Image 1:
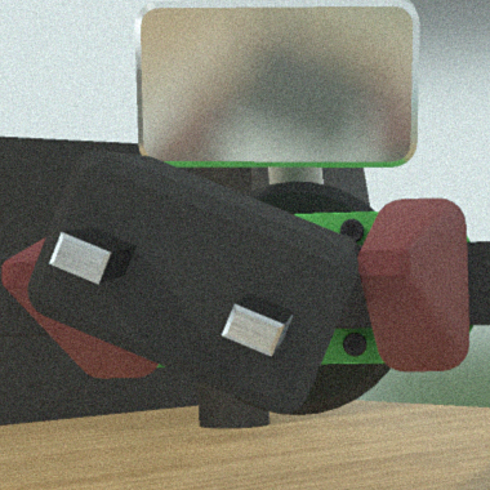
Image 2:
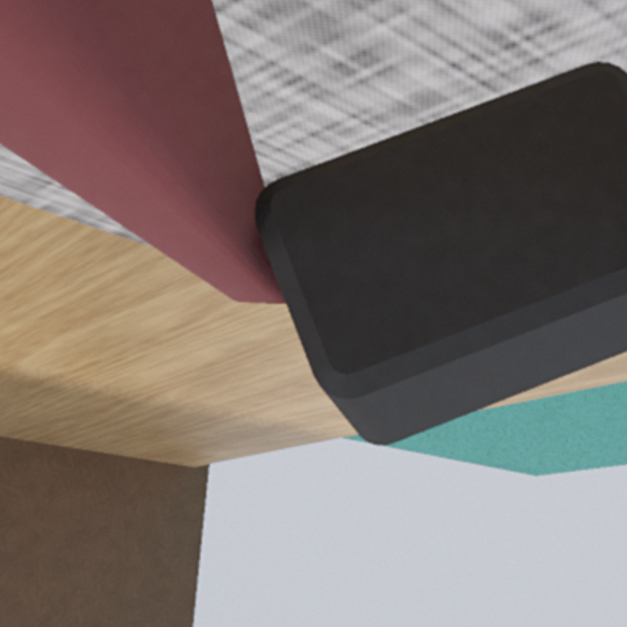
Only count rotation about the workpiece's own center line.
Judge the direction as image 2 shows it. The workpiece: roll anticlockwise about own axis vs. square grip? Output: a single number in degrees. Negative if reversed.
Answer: 24
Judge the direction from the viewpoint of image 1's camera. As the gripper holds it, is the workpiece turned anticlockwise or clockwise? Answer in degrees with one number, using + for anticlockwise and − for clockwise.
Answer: -24
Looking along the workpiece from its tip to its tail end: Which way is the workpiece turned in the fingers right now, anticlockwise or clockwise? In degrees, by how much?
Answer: Clockwise, 24°
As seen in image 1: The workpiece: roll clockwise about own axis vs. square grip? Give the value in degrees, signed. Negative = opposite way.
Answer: 24
